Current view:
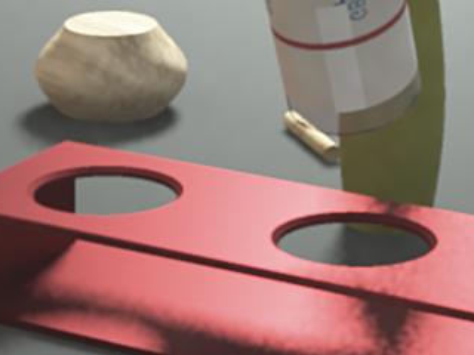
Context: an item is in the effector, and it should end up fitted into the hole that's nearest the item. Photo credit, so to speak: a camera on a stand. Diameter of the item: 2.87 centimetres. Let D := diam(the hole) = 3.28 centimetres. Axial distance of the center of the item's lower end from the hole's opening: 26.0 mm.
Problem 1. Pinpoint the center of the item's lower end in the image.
(355, 102)

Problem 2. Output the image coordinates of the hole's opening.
(354, 238)

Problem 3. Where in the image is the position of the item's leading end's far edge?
(353, 71)

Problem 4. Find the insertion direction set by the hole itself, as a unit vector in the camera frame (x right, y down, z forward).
[0.00, 0.92, 0.39]

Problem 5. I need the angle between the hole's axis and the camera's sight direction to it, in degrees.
70

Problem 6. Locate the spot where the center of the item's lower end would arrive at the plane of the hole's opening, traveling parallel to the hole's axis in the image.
(352, 216)

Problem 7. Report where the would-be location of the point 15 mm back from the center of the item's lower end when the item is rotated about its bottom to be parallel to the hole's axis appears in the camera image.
(357, 34)

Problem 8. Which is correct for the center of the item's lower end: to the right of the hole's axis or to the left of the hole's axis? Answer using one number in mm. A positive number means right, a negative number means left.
-0.6

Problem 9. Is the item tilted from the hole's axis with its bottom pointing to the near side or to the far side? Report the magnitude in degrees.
17° to the far side

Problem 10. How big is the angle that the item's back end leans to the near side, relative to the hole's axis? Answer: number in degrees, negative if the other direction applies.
+17

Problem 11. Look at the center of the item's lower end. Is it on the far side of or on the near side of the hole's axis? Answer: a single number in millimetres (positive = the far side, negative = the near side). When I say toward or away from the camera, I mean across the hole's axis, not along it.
+14.1

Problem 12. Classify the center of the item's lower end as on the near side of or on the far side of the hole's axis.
Far side

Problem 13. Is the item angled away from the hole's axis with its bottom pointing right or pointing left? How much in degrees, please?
11° right
